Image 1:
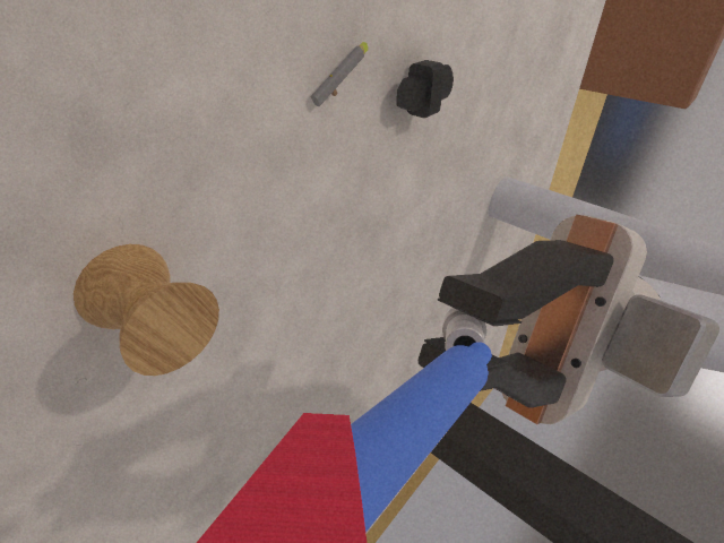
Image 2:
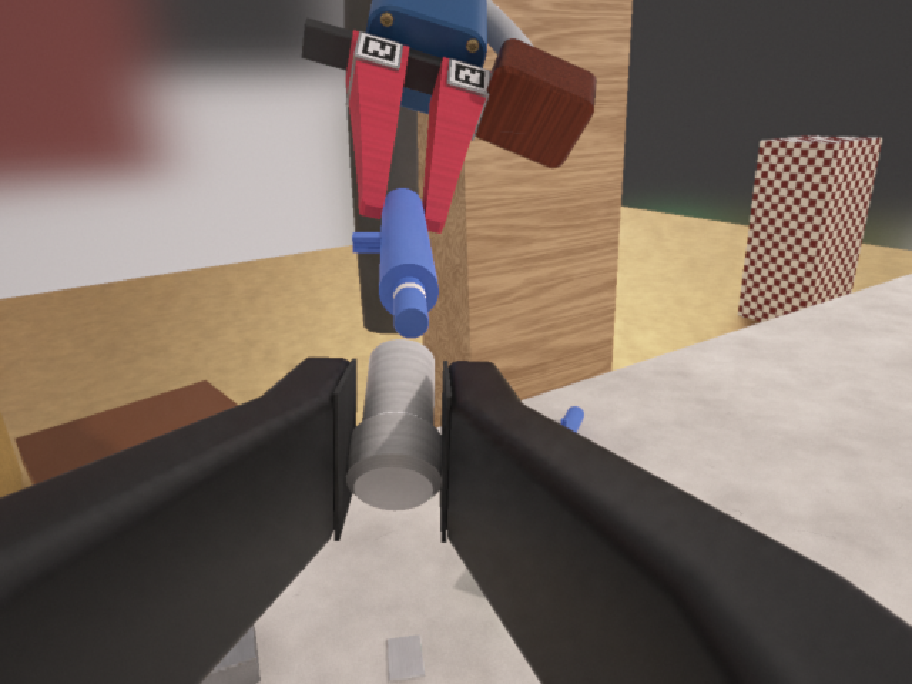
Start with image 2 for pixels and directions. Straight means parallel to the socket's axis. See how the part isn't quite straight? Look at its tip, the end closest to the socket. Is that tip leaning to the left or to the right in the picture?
Right
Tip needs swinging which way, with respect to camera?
Away from the camera.
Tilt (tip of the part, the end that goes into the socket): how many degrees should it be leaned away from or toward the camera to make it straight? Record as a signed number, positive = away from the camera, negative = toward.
18°
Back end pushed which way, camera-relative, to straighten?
Toward the camera.
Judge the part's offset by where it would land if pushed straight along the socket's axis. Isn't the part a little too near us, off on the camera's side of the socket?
Yes
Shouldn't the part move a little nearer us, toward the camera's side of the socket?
No
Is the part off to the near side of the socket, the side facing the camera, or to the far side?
near
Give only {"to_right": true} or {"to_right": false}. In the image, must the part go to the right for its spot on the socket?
{"to_right": false}
